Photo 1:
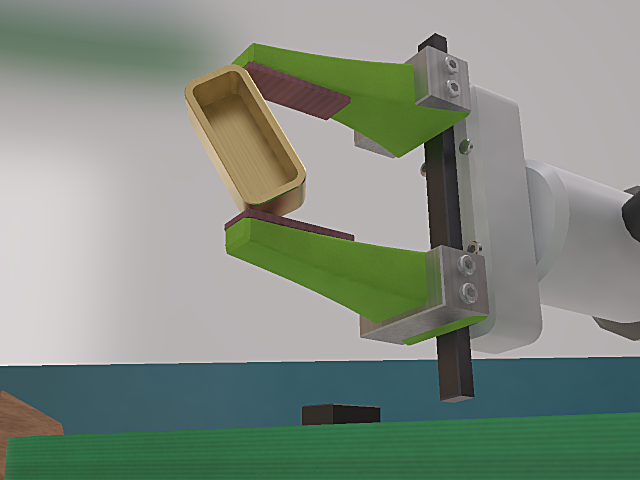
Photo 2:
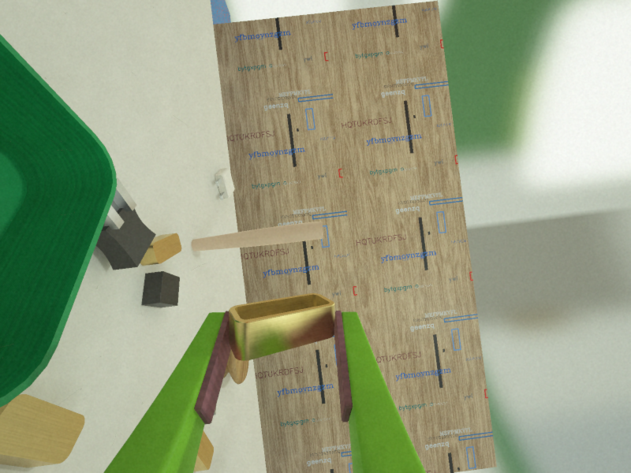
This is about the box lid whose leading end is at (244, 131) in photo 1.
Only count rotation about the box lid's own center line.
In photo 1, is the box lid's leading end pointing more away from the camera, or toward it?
Toward
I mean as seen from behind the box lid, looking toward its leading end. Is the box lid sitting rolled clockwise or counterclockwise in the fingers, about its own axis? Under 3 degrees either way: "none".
Clockwise
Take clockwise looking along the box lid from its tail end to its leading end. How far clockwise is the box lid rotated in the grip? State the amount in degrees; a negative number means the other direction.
28
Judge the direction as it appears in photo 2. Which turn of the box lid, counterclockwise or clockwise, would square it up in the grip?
Clockwise
